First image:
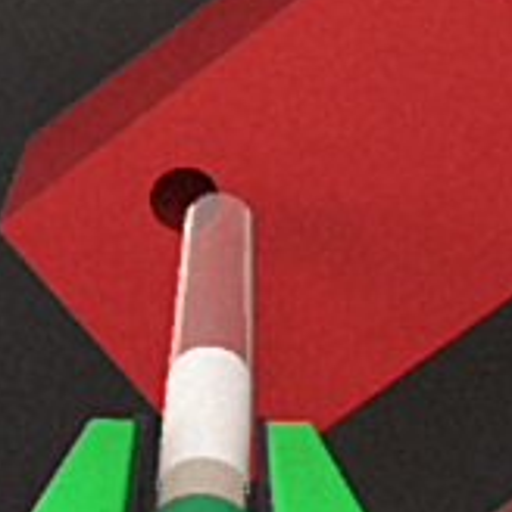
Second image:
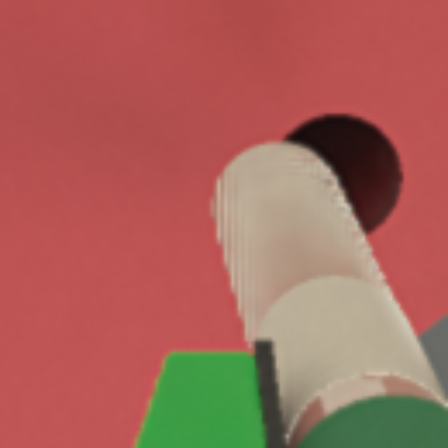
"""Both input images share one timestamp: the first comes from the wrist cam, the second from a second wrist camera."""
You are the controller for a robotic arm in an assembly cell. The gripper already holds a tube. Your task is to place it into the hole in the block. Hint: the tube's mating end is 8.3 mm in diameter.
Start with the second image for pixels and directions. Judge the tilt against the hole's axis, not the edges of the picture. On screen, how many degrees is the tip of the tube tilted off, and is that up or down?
3.5°, down
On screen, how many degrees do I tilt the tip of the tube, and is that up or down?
3.5°, up
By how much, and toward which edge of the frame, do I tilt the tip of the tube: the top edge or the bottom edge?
3.5° toward the top edge
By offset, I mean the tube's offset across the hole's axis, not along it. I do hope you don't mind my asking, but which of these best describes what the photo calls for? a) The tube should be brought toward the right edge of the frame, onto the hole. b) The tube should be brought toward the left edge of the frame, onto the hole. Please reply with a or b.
a
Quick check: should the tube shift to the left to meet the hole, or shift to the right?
It should shift to the right.
